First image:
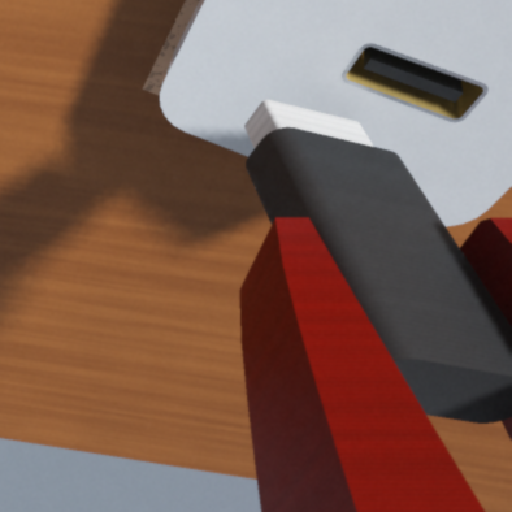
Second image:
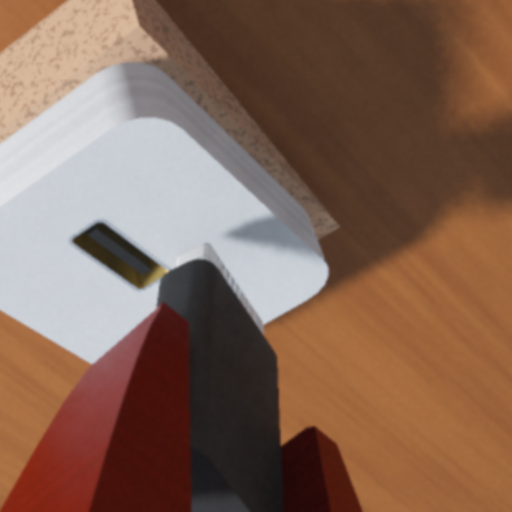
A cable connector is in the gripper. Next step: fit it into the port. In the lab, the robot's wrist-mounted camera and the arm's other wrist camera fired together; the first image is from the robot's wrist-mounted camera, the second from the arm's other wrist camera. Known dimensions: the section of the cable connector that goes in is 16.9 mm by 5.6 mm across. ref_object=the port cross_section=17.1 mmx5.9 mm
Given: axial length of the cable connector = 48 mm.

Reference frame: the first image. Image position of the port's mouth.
[412, 83]
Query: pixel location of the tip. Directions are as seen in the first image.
[301, 124]
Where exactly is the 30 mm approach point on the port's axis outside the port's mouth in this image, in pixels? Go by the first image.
[421, 201]
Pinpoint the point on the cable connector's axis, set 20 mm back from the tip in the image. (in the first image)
[351, 216]
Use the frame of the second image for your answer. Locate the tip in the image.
[220, 290]
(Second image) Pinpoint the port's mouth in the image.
[121, 256]
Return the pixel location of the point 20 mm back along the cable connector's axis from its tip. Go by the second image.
[217, 369]
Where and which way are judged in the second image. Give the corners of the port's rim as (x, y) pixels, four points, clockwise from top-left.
[69, 240], [100, 219], [169, 271], [140, 290]
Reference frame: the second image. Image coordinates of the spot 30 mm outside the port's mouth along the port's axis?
[156, 426]
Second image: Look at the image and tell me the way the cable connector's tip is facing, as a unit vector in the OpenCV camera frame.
[0.08, -0.52, 0.85]
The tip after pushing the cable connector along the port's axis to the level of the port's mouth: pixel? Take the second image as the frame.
[212, 260]
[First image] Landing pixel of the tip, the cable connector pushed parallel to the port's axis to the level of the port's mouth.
[303, 104]
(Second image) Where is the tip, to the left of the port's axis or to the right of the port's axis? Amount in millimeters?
Right, 13.3 mm
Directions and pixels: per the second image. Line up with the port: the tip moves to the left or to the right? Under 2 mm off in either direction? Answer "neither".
Left
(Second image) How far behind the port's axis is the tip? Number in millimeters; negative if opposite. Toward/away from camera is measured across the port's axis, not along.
5.9
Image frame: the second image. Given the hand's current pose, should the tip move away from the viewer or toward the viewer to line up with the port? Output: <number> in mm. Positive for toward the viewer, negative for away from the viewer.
5.9
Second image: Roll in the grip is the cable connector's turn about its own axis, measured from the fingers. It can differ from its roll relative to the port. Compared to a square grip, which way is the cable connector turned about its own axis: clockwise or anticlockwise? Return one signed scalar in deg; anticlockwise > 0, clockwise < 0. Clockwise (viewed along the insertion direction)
-15
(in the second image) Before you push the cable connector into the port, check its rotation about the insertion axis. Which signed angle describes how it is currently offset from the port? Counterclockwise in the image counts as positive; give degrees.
-5°
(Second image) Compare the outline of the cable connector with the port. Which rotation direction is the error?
Clockwise
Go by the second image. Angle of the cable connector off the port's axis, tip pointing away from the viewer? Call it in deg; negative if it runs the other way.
22
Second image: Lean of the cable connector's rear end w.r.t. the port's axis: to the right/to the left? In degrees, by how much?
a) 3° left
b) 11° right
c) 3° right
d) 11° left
d
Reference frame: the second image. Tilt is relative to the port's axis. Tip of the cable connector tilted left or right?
Right
